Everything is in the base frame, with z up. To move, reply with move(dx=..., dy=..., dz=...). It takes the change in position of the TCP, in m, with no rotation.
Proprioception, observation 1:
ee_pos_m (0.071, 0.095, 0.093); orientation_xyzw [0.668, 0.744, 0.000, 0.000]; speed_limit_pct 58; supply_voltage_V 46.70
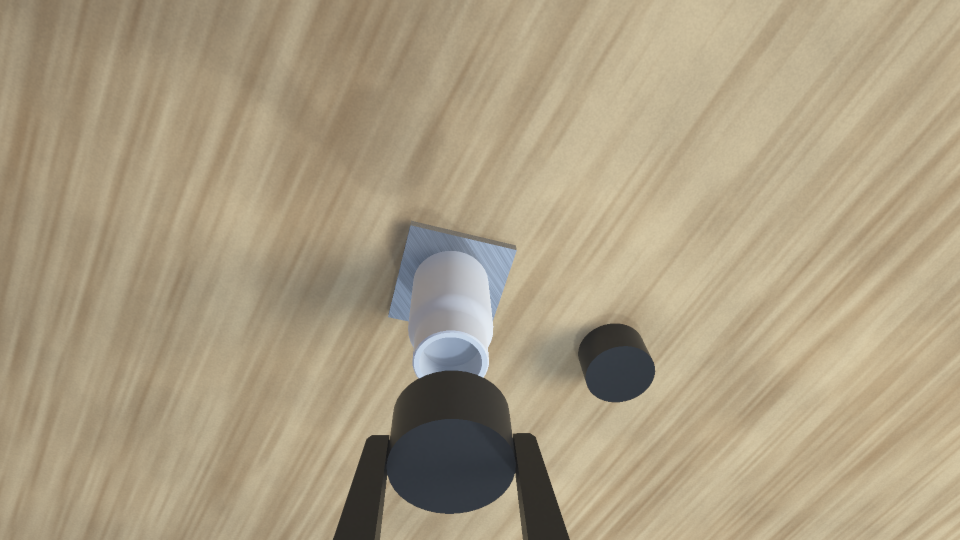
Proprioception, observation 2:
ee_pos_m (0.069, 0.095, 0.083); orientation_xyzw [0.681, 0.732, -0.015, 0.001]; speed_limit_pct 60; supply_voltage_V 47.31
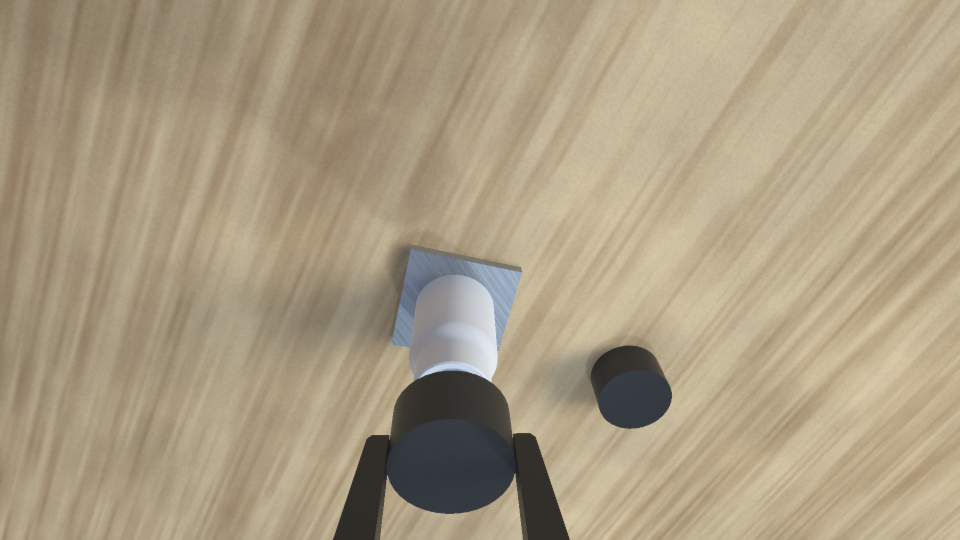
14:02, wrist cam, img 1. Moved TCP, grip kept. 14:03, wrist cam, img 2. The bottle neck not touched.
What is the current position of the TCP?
(0.069, 0.095, 0.083)
